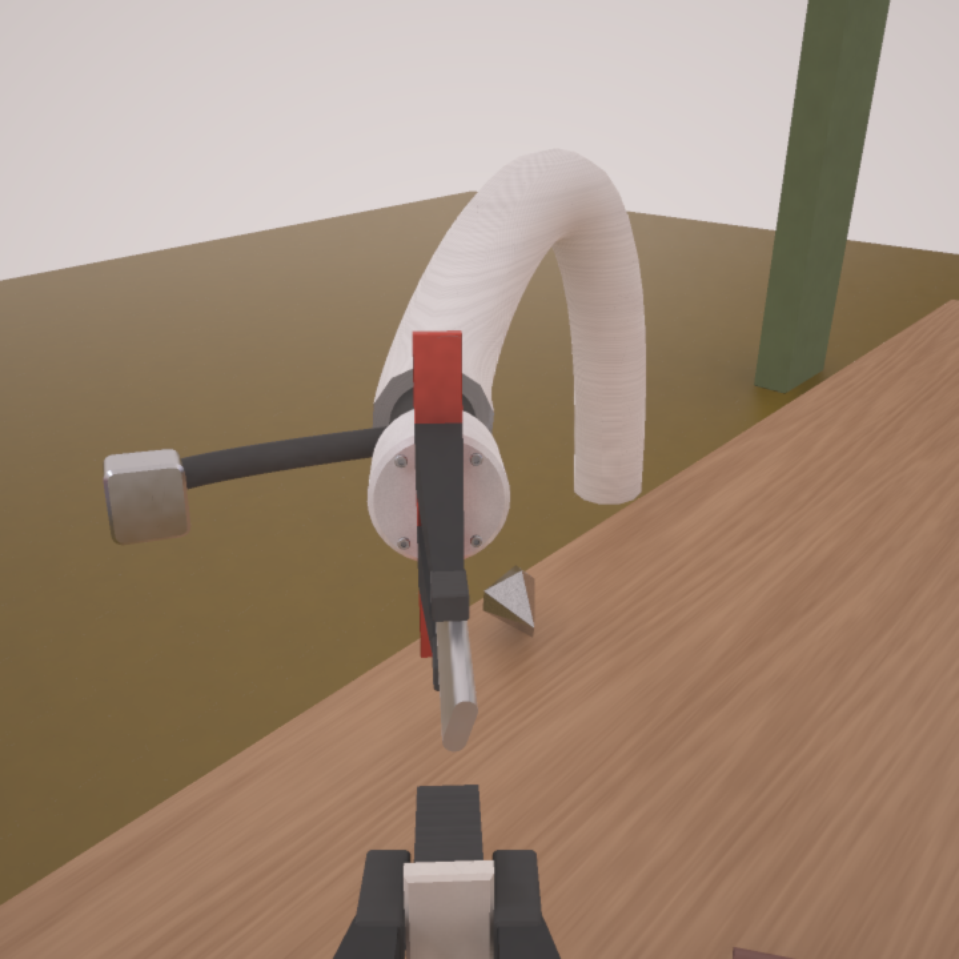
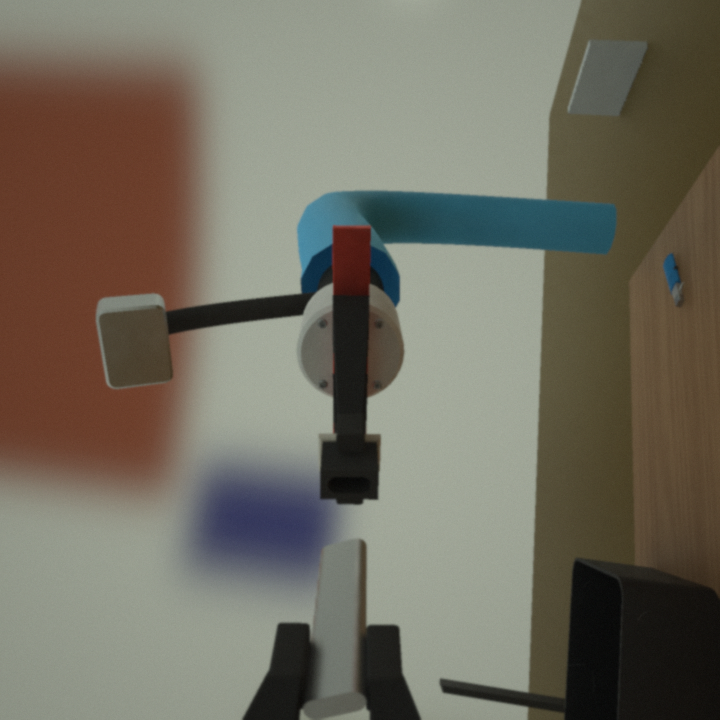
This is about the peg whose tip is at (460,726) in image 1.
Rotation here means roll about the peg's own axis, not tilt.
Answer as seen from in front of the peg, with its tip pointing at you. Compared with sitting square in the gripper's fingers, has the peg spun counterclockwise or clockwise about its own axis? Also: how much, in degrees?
clockwise, 18°

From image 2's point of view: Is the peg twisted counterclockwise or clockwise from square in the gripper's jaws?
counterclockwise

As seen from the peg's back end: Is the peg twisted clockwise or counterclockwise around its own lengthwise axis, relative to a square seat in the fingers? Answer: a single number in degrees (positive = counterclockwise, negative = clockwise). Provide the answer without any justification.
18

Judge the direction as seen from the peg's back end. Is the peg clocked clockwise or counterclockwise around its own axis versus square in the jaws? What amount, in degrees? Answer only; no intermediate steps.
counterclockwise, 18°
